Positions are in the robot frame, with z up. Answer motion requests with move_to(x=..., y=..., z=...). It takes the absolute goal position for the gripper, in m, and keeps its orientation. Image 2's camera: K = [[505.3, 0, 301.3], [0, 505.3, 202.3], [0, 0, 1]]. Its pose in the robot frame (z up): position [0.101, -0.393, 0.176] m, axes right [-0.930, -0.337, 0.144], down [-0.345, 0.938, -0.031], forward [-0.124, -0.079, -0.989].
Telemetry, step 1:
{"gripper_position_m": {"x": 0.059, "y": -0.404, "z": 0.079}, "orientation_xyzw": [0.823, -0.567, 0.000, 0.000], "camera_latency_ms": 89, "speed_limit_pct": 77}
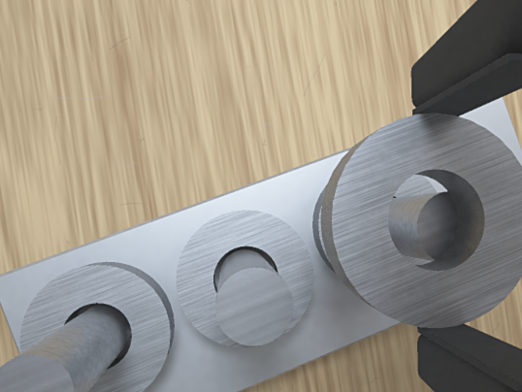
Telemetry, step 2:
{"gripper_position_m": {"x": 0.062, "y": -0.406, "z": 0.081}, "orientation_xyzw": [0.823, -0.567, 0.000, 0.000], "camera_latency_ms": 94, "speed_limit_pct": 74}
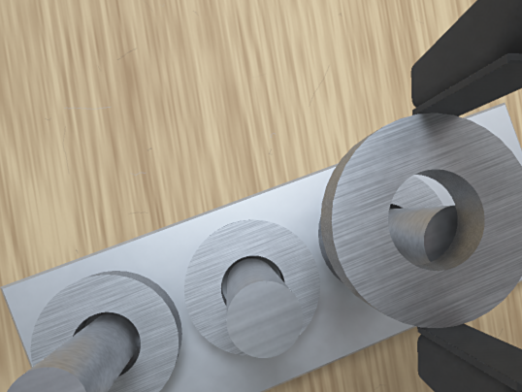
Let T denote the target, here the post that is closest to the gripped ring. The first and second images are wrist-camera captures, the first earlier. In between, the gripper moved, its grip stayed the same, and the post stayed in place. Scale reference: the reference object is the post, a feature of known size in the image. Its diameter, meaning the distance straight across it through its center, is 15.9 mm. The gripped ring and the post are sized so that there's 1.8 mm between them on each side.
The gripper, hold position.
move_to(x=0.062, y=-0.406, z=0.081)
